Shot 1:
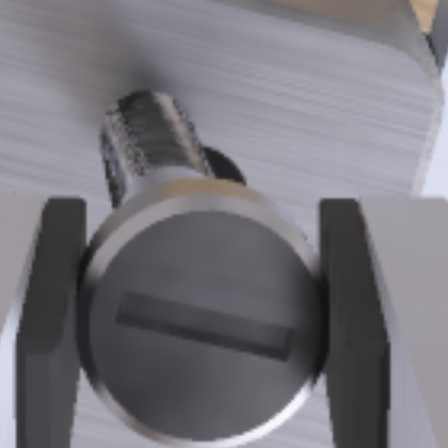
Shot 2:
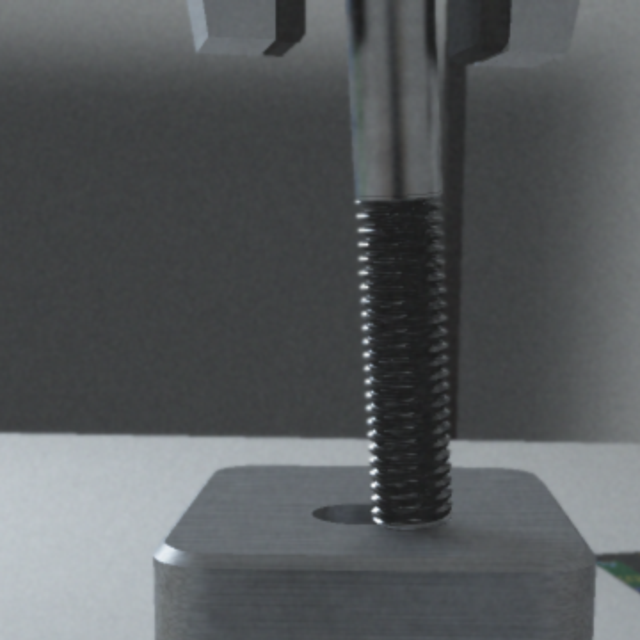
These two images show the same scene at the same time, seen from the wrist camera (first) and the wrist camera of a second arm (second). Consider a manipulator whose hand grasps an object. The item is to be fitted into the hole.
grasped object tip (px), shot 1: (146, 135)
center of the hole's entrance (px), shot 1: (190, 201)
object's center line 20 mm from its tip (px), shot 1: (169, 208)
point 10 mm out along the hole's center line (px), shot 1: (189, 255)
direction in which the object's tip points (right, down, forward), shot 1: [-0.07, -0.05, 1.00]
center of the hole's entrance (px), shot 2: (361, 513)
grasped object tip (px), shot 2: (412, 518)
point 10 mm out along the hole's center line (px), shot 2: (362, 381)
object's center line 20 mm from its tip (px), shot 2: (400, 238)
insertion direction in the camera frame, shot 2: [-0.01, 0.98, 0.19]
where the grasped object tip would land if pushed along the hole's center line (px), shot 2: (412, 525)
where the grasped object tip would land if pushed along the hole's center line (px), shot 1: (146, 133)
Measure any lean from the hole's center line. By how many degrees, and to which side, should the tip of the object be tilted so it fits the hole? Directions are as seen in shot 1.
5° to the right
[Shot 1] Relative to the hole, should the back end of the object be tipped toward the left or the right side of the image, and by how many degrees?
Toward the left side, 5 degrees
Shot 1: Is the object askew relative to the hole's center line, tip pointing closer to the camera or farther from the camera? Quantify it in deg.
5° farther
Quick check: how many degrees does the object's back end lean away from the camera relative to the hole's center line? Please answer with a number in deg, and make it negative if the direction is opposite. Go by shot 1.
-5
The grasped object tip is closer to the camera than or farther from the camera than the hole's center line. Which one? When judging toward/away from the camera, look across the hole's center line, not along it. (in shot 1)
closer
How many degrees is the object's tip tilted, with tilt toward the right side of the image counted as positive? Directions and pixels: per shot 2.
3°
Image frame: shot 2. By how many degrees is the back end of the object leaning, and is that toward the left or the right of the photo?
3°, toward the left.
